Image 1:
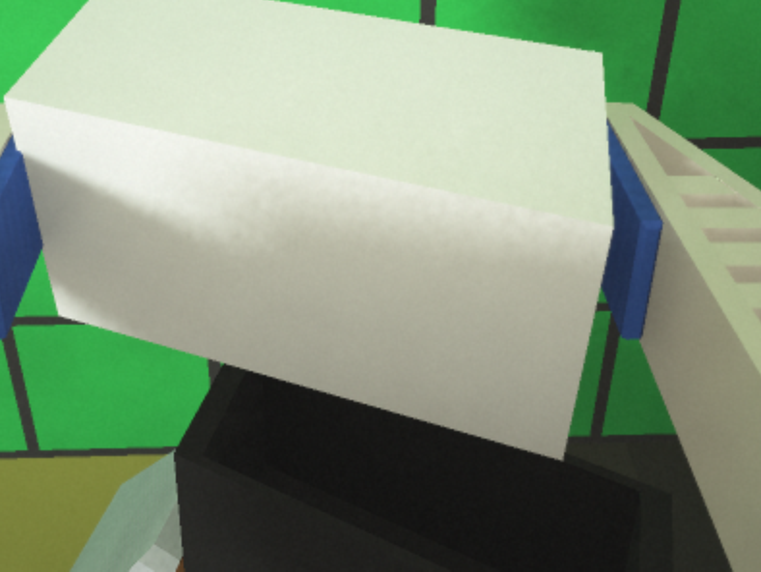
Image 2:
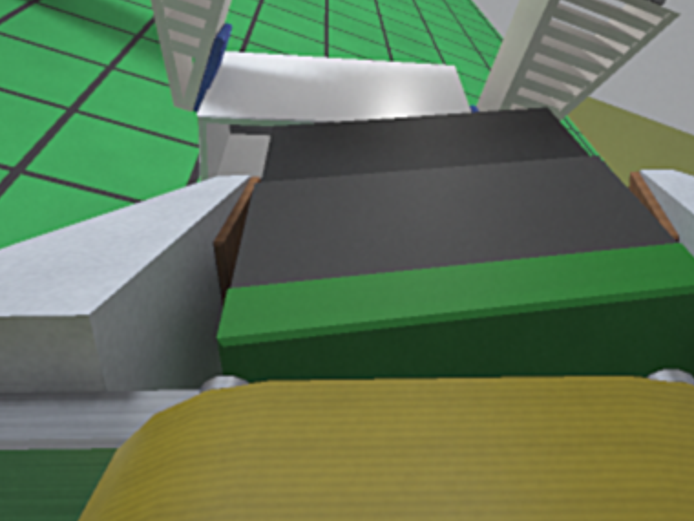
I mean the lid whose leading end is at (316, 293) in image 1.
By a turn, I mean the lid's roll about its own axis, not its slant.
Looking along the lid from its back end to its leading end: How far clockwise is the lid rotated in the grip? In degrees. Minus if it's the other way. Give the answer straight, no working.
16
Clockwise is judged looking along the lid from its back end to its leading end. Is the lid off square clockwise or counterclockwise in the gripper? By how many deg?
Clockwise, 16°
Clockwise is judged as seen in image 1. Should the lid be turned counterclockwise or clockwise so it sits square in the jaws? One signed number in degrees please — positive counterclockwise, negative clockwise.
16
